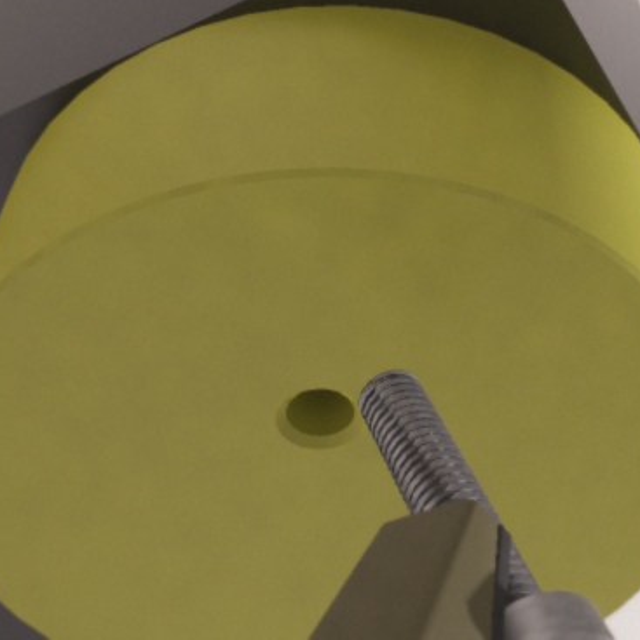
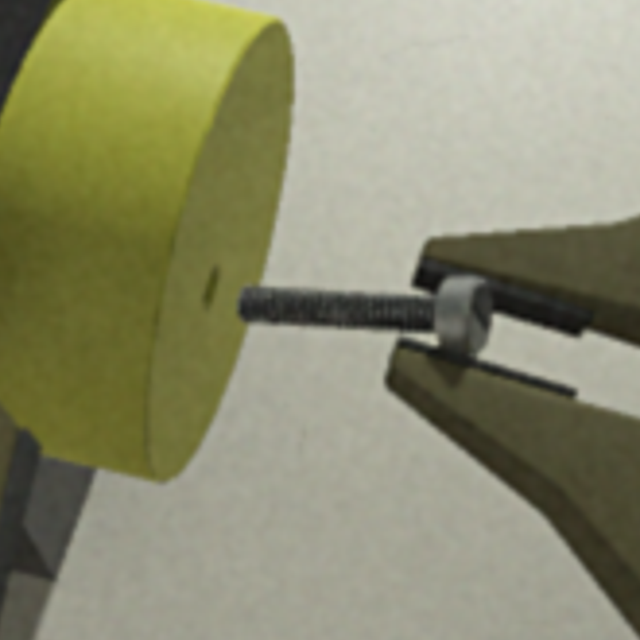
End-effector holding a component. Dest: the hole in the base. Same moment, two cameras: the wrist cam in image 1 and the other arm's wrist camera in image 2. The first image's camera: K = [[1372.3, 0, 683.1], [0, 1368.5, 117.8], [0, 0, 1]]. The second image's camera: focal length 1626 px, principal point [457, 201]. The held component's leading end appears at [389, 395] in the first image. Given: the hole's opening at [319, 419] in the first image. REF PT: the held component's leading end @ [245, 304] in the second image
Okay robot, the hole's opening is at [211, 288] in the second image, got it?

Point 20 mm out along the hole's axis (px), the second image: [354, 323]
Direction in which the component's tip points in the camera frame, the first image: [-0.47, -0.39, 0.79]
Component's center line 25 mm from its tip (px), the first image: [510, 620]
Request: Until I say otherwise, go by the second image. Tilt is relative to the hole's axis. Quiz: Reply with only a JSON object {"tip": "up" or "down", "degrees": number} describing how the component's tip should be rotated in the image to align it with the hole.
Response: {"tip": "up", "degrees": 9}
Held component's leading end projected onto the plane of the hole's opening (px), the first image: [391, 331]
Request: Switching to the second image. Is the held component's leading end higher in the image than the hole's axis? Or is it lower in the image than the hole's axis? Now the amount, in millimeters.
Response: Lower, 0.9 mm
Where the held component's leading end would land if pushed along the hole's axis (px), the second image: [192, 291]
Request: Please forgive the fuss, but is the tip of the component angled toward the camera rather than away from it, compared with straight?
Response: No
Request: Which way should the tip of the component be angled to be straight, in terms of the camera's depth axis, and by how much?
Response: Toward the camera, 19°
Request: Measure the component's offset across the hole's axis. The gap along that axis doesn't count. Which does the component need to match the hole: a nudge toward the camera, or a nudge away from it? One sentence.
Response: It needs a nudge away from the camera.
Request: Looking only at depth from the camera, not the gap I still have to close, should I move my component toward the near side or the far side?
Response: Toward the far side.
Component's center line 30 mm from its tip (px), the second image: [464, 316]
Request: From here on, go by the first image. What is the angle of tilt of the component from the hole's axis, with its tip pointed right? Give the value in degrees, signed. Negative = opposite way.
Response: -18
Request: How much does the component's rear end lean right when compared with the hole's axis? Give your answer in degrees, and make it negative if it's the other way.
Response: 18
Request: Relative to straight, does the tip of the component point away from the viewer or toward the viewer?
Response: away
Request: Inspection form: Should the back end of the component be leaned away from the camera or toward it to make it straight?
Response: The back end should be leaned 11° away from the camera.
